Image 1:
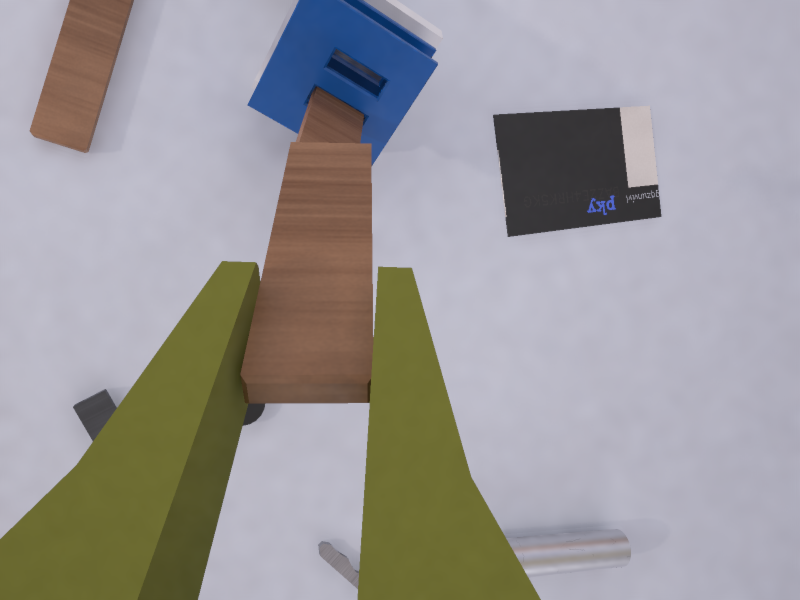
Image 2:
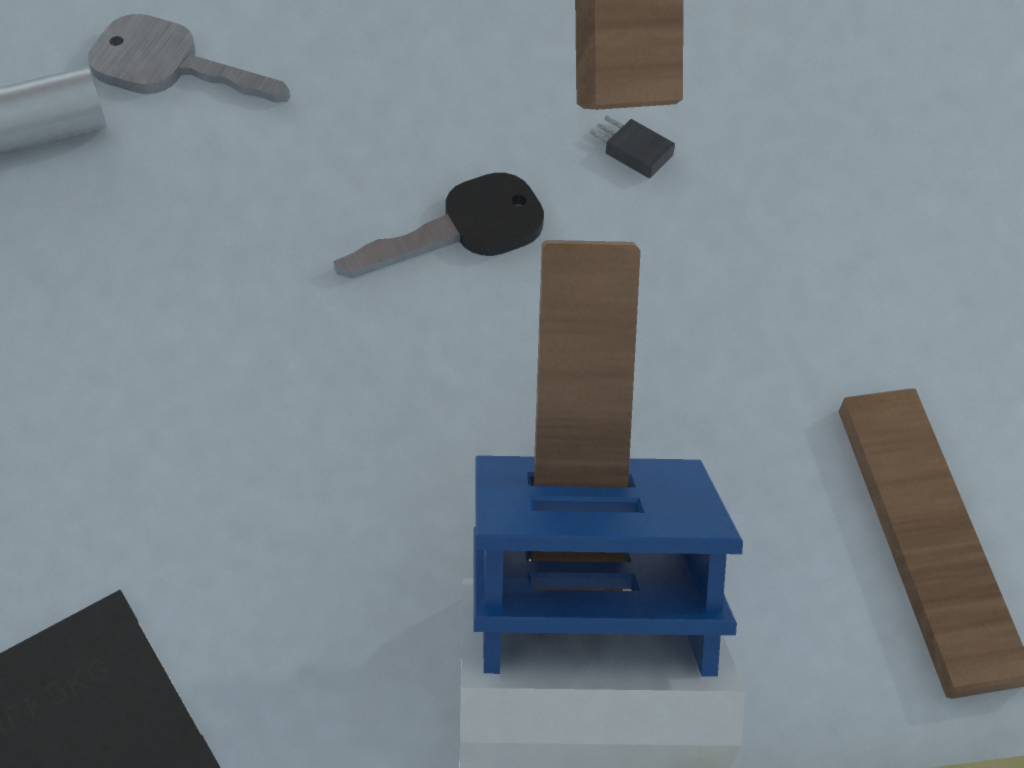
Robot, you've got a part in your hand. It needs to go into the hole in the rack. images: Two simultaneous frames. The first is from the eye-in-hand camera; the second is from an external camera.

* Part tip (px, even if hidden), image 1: (331, 152)
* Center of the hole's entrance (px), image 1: (357, 74)
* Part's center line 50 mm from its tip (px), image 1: (318, 285)
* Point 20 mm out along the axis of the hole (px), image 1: (353, 96)
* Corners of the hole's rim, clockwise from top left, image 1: (336, 49), (387, 81), (377, 99), (325, 67)
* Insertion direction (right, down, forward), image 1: [0.01, -0.60, 0.80]
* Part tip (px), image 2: (630, 106)
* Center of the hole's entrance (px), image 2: (586, 504)
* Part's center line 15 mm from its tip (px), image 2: (629, 14)
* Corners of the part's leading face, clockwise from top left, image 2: (583, 108), (661, 103), (675, 104), (597, 109)
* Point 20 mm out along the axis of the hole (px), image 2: (590, 400)
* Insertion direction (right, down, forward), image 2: [-0.03, 0.97, 0.26]
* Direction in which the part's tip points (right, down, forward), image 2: [0.02, 0.97, 0.26]
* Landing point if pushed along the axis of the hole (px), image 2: (610, 512)
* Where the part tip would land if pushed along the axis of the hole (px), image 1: (352, 56)

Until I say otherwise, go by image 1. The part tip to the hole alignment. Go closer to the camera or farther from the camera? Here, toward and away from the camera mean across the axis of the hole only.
Farther

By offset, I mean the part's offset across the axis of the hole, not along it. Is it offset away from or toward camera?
Toward

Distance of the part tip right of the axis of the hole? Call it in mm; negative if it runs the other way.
-3

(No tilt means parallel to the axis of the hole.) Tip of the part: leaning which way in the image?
Left

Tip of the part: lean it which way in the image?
Right

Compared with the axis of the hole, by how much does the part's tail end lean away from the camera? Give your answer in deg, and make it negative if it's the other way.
1

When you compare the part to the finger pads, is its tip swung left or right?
Left

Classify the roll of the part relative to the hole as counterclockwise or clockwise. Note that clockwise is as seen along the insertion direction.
Counterclockwise

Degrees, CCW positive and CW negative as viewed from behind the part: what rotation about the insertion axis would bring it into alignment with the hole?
-30°
